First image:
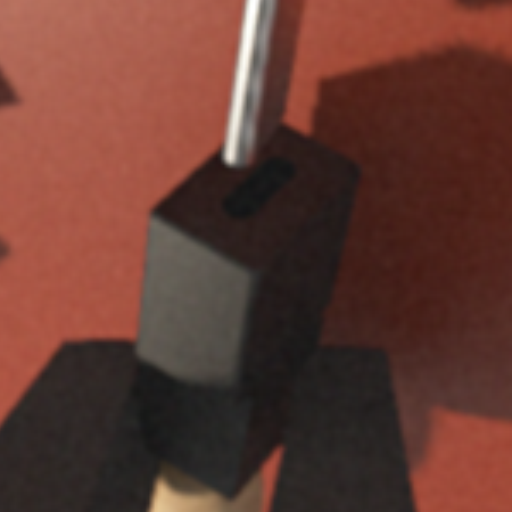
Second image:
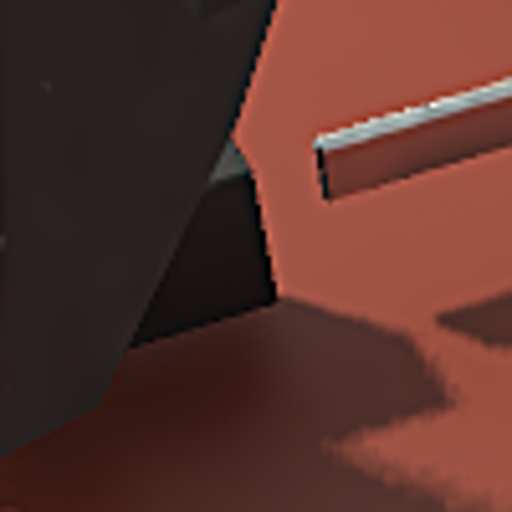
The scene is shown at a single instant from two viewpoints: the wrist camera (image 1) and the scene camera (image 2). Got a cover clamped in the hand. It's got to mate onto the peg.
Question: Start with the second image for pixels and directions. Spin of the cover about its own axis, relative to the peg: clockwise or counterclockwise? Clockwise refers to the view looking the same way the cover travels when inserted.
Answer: counterclockwise
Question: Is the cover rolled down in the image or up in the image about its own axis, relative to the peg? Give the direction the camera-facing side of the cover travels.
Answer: up
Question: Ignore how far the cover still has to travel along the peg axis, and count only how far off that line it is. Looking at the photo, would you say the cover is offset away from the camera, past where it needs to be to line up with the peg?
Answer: Yes
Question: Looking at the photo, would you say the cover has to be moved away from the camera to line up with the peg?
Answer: No
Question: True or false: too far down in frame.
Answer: True
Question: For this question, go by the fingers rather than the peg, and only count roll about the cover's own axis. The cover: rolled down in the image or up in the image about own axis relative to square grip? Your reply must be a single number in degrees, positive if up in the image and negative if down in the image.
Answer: 25.5
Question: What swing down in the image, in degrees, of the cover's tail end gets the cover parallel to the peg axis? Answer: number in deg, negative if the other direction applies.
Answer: 0.0
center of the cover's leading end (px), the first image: [259, 187]
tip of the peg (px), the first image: [254, 138]
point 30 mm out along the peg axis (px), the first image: [215, 376]
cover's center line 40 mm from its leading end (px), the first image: [212, 466]
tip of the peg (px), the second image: [317, 171]
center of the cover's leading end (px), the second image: [251, 213]
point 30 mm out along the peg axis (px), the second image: [35, 256]
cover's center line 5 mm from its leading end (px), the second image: [204, 227]
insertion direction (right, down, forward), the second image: [0.92, -0.31, 0.22]
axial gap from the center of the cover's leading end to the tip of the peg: 7.5 mm
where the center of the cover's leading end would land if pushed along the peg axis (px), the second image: [321, 192]
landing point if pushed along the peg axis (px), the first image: [271, 120]
